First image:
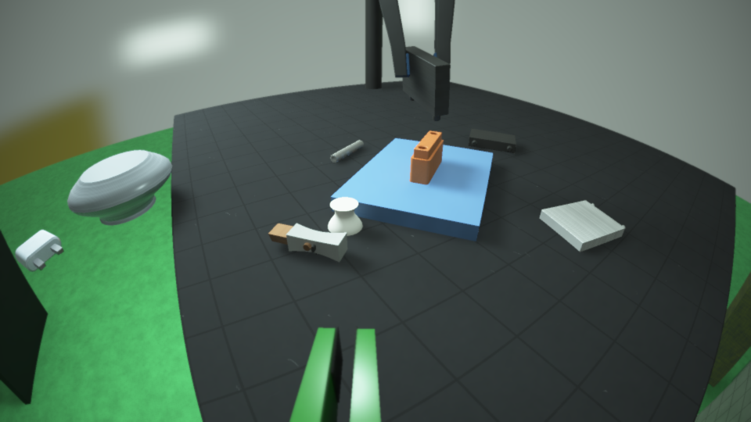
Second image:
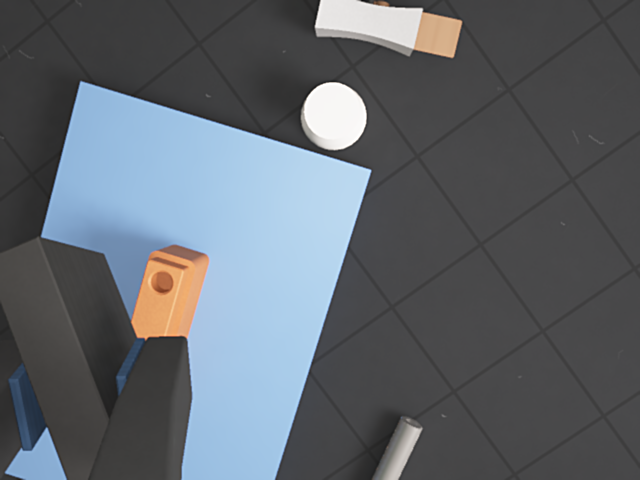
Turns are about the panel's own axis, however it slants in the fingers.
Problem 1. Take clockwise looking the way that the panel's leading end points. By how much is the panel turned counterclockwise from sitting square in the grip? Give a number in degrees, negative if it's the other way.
+22.3
